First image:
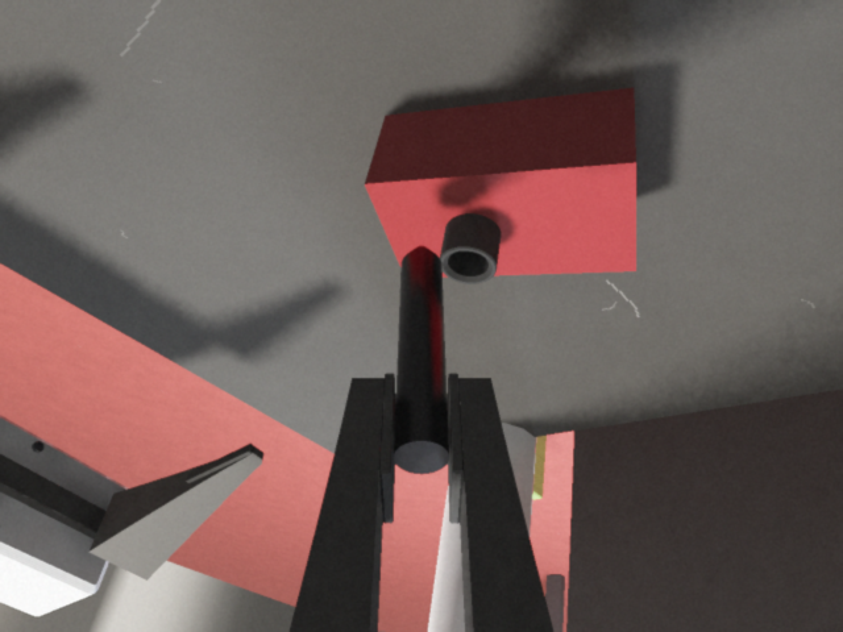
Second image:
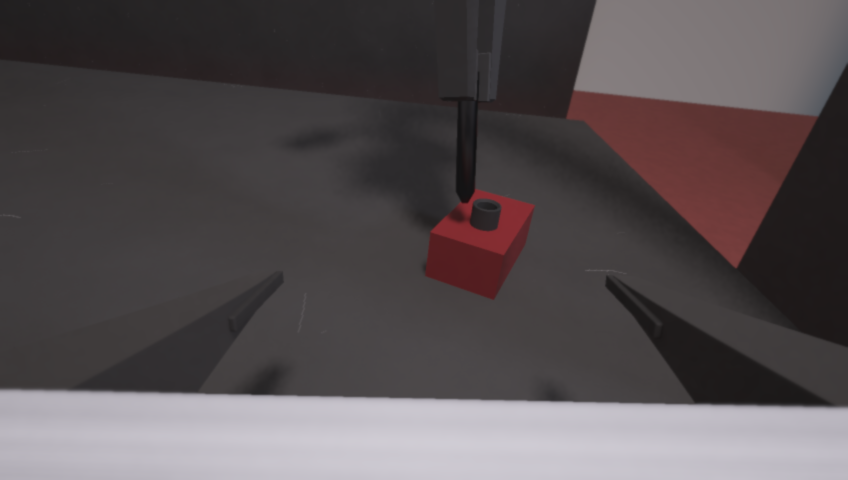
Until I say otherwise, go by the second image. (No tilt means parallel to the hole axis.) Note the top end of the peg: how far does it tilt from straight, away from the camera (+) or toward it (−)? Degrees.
15°

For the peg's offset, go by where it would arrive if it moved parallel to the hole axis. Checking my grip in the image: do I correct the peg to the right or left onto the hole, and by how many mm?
Right, 12.6 mm

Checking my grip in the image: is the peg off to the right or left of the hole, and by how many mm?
Left, 12.6 mm

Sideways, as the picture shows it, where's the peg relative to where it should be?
Too far left

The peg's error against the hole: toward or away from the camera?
Toward

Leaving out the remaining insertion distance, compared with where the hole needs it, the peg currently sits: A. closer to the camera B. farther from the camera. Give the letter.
A

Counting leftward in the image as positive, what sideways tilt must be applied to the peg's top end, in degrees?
-7°

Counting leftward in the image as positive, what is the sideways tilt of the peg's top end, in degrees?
7°

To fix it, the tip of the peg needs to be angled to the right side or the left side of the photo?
It needs to be angled to the left side.
